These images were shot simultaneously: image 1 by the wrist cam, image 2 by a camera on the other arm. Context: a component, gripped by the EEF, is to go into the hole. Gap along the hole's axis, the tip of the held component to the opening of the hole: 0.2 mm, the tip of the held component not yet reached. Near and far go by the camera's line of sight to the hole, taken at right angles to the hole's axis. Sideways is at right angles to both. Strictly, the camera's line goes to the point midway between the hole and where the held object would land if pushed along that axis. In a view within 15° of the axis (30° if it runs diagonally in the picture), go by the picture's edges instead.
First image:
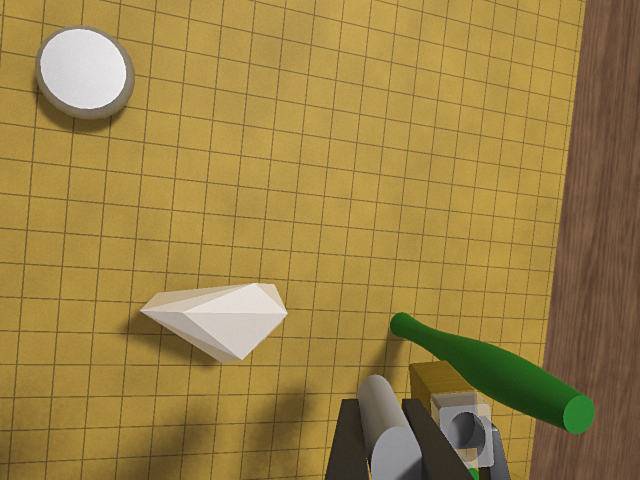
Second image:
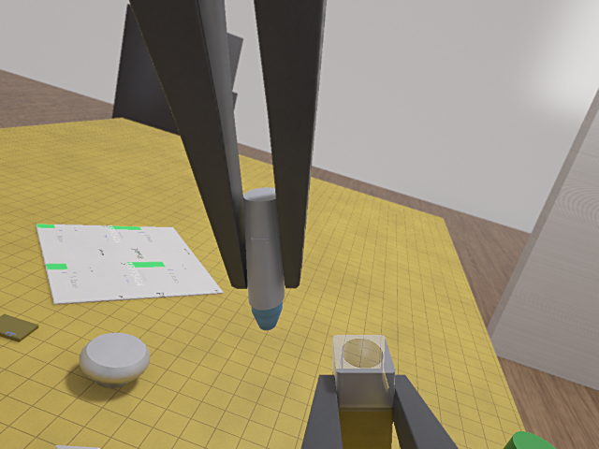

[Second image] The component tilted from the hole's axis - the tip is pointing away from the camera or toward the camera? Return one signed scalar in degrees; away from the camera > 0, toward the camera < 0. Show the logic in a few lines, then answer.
If it were straight, the component would be seen about 62° from end-on
It's seen about 61° from end-on
Its back end leans 62 - 61 = 1° toward the camera, so its tip points away from the camera
So: 1
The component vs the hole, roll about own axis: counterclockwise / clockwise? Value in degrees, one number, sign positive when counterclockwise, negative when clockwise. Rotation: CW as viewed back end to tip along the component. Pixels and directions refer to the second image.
-4
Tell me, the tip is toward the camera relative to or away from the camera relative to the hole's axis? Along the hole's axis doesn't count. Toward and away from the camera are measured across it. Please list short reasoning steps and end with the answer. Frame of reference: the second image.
The second image: tip at (267, 324), hole at (362, 352)
The first image: tip at (370, 392), hole at (466, 437)
Let g be the gap along the axis, d the offset away from the second image's camera, and s the offset to the right in the second image
s ≈ -26.7 mm
In the second image it looks 6.4 mm out along the axis: 0.85 g + 0.52 d + 0.06 s = 6.4
In the first image it looks -23.4 mm out along the axis: 0.49 g - 0.74 d + 0.45 s = -23.4
Solving: g = 0.0 mm, d = 15.4 mm
So: Away
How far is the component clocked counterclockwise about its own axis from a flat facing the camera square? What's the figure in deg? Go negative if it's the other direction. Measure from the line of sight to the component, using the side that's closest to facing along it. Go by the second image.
-10
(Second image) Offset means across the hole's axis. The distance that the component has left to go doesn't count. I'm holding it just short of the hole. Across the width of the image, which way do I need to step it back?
To the right.
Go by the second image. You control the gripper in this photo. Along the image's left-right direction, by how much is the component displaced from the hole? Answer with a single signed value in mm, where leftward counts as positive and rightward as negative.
+26.7 mm
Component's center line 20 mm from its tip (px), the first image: (381, 423)
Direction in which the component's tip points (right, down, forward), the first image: [-0.03, -0.06, 1.00]
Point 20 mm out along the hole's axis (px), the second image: (363, 283)
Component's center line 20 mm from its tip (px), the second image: (265, 262)
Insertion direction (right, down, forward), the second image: [0.02, 0.96, 0.27]
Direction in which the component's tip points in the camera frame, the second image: [0.01, 0.96, 0.29]
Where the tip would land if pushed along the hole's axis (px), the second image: (267, 325)
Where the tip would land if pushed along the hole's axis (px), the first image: (370, 392)
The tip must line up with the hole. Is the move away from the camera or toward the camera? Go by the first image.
Away
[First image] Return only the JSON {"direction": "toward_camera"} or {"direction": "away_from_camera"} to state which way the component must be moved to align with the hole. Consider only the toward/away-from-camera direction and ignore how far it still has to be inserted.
{"direction": "away_from_camera"}
